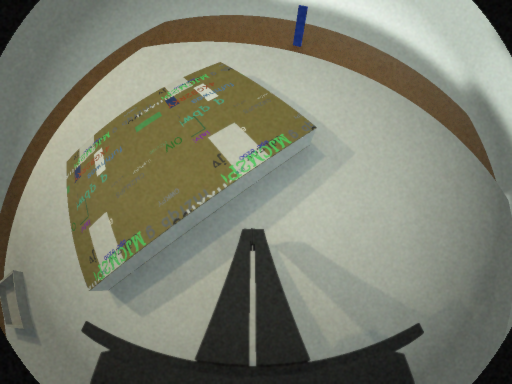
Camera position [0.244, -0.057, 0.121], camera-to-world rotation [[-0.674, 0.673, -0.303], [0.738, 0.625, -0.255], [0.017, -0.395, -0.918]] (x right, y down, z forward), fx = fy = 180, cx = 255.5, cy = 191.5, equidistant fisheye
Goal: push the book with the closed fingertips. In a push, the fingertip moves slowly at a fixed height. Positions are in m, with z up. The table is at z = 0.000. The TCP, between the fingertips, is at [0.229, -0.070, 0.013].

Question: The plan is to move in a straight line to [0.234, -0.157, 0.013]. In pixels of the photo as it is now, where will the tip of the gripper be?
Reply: [167, 158]

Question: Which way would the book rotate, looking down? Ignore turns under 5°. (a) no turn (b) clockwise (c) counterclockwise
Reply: a

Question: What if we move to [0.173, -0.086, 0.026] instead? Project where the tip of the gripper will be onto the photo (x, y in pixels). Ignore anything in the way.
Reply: [293, 148]

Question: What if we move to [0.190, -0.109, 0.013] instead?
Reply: [250, 156]
